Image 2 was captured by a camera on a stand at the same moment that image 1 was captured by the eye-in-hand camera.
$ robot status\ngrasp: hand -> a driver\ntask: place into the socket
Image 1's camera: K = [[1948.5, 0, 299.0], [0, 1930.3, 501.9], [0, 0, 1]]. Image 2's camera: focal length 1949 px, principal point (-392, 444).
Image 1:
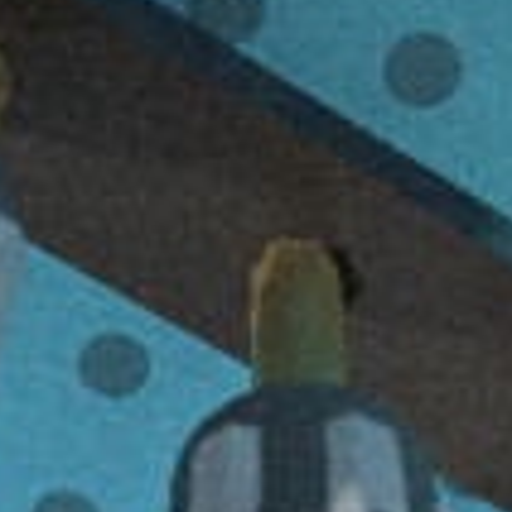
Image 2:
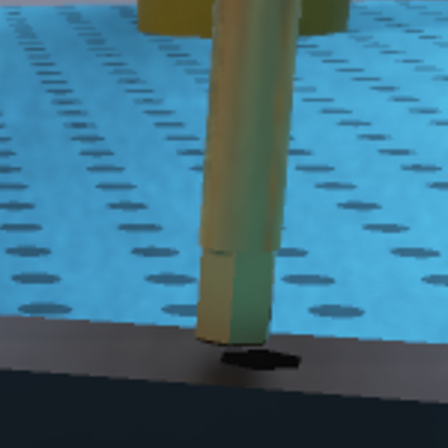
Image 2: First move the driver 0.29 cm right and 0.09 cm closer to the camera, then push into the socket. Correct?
Yes. It's already straight, so go ahead.
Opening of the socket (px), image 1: (318, 285)
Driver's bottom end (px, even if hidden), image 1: (296, 271)
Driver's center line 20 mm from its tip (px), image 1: (298, 354)
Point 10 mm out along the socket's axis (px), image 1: (319, 327)
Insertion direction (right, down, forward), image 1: [0.00, -0.49, 0.87]
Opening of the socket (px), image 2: (260, 359)
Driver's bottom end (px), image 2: (232, 340)
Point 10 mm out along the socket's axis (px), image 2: (267, 265)
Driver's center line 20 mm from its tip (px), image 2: (246, 148)
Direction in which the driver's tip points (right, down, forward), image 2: [0.02, 0.96, 0.28]
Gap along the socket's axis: 0.17 cm
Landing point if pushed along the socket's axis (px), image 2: (231, 356)
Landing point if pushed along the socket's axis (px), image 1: (296, 264)

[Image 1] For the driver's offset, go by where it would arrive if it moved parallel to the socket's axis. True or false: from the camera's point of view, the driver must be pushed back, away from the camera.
True

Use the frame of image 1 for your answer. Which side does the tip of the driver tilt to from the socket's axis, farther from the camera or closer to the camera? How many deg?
1° farther

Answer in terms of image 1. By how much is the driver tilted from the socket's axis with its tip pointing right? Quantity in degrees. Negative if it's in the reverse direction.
-1
